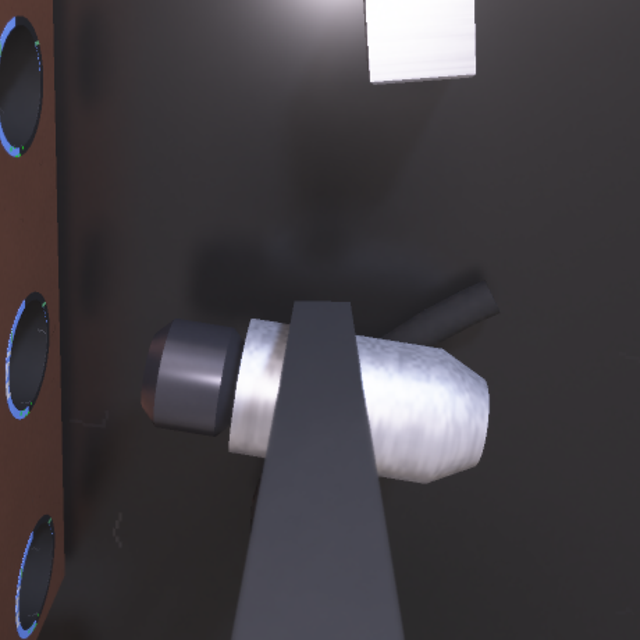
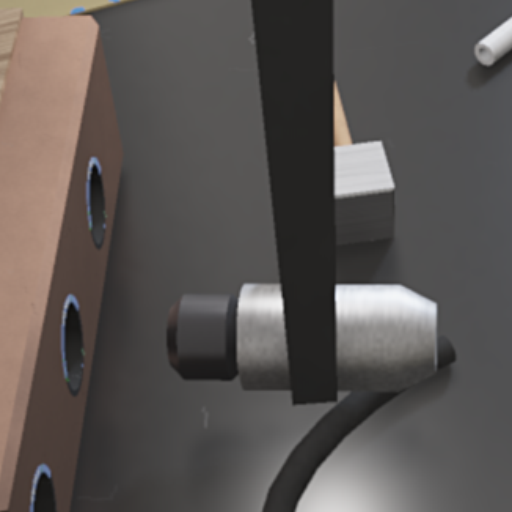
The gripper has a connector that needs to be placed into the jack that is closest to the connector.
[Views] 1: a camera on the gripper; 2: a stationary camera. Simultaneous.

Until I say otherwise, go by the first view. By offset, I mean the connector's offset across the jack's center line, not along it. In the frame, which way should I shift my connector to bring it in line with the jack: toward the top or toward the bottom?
top
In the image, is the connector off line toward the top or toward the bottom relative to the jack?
Toward the bottom
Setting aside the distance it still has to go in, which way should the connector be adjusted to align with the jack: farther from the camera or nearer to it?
Farther
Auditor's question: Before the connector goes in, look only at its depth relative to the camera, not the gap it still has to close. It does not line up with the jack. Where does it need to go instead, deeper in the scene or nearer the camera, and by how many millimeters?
Deeper in the scene, 1.3 mm
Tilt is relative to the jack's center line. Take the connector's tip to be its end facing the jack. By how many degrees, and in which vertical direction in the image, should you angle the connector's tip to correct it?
4.4° down
